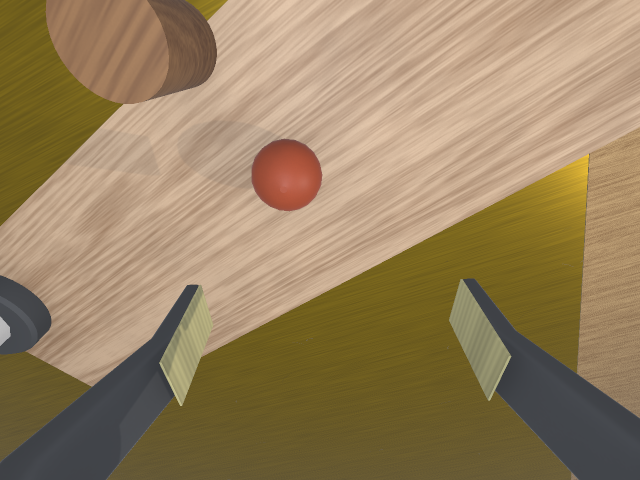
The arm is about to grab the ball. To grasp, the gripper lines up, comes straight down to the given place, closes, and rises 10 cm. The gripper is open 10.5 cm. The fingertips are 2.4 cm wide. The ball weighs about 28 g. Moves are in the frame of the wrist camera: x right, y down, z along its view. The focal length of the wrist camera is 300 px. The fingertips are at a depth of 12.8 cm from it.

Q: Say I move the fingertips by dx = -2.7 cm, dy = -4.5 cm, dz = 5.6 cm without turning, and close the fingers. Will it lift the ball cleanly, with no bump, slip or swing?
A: No

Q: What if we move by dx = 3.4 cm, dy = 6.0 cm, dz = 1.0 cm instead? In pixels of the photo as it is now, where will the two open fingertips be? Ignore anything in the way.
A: (288, 432) and (518, 428)

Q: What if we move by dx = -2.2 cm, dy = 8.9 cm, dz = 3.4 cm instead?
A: (189, 456) and (384, 453)

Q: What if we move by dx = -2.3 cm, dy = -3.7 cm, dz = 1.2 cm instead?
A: (167, 220) and (393, 215)

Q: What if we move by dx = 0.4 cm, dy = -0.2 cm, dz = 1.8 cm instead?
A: (230, 294) and (446, 289)

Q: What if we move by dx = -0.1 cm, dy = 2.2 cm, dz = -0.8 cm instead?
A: (197, 364) and (460, 359)

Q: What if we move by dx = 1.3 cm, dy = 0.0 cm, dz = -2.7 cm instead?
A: (216, 323) and (530, 317)

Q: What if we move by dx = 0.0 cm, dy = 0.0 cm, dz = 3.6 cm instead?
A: (232, 291) and (424, 287)

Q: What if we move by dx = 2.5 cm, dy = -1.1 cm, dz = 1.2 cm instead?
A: (270, 276) and (496, 271)
